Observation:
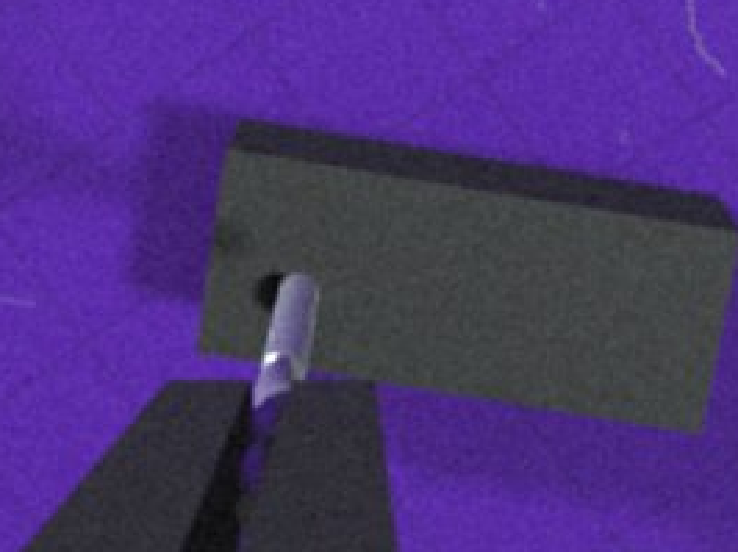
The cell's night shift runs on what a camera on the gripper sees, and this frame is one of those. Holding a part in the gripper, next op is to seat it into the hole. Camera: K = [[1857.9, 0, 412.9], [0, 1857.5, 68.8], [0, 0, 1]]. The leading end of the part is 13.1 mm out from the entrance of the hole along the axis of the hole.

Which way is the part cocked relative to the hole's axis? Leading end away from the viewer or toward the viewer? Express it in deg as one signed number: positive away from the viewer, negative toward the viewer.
0
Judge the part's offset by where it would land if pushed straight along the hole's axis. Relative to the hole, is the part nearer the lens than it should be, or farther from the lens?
Nearer
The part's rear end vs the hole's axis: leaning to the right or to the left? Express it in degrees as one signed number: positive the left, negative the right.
0
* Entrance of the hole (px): (275, 294)
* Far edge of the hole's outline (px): (271, 312)
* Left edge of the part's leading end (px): (285, 287)
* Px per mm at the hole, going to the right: 9.1
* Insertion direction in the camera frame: [0.00, -0.18, 0.98]
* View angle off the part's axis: 17 deg
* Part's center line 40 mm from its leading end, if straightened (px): (270, 435)
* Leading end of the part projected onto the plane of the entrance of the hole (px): (307, 255)
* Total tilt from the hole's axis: 0 deg
